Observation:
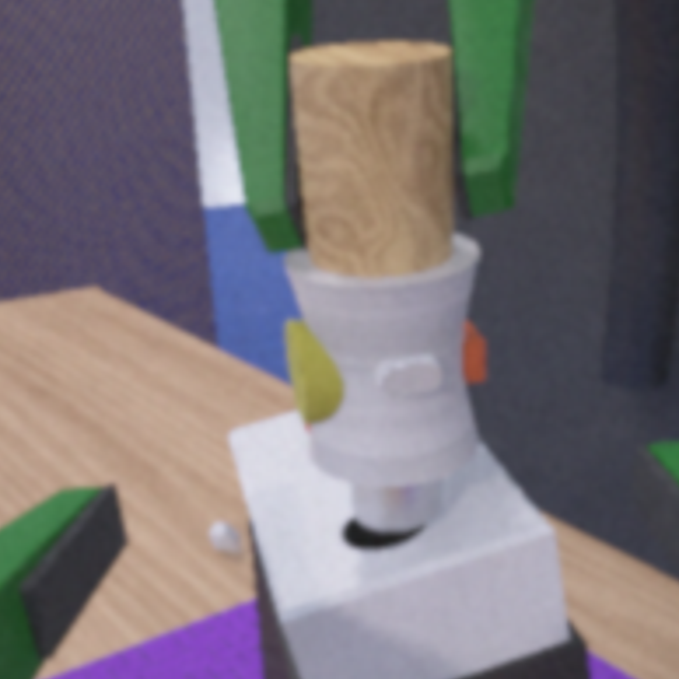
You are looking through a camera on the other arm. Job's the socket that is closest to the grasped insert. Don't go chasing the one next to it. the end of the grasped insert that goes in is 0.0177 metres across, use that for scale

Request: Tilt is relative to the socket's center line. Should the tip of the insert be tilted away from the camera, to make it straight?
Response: No
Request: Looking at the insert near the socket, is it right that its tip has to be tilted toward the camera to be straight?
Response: Yes
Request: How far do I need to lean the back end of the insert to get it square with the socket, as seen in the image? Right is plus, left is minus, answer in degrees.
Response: -9°
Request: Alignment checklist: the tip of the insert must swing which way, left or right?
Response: right
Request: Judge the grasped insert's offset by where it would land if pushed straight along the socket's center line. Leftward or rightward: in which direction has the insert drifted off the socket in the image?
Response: Rightward
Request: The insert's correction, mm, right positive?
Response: -3 mm
